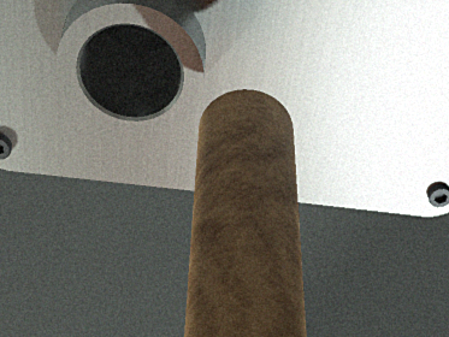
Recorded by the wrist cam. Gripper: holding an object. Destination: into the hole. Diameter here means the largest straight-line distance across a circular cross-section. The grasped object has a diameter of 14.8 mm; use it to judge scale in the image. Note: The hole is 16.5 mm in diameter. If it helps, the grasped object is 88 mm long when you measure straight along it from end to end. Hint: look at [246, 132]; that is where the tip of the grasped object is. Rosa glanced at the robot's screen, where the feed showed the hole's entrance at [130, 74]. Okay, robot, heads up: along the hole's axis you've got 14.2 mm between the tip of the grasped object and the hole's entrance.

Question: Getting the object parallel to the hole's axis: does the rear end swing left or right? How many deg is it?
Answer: 0°
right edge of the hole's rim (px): [180, 80]
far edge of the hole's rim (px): [128, 118]
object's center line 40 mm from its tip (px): [245, 302]
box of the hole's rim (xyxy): [79, 26, 180, 118]
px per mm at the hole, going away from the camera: 5.5
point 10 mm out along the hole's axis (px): [125, 105]
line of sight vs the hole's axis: 29°
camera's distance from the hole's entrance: 16.8 cm
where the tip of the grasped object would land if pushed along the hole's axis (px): [246, 86]
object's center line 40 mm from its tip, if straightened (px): [246, 302]
